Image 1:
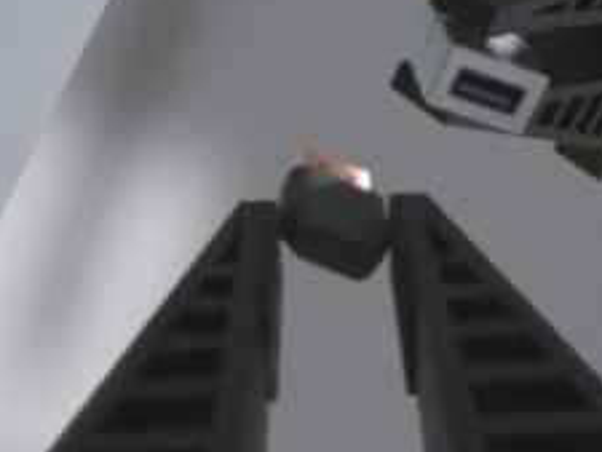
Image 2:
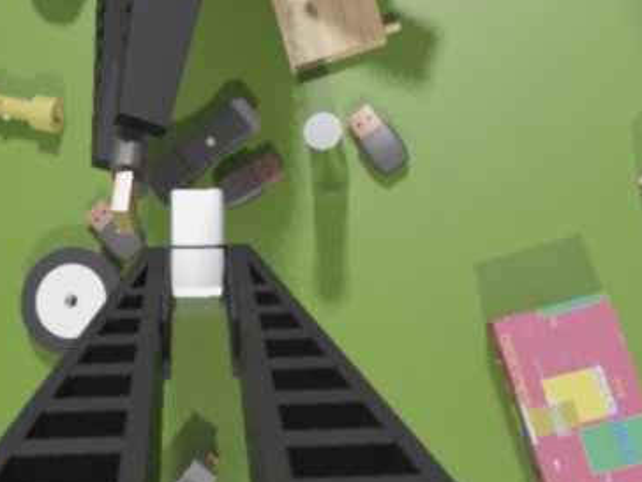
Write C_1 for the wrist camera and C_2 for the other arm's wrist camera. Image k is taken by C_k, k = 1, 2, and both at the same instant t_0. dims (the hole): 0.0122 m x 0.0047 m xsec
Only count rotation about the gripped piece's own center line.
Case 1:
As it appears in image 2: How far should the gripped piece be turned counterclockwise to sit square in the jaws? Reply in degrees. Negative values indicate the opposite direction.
-27.1

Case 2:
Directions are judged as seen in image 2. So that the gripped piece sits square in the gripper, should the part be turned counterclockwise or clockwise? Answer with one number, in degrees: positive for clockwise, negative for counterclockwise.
+27.1

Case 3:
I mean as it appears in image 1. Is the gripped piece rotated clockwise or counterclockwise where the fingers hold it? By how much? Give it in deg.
27.1° clockwise

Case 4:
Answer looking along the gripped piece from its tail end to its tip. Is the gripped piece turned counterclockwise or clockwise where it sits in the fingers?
clockwise

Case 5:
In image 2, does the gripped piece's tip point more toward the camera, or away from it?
toward
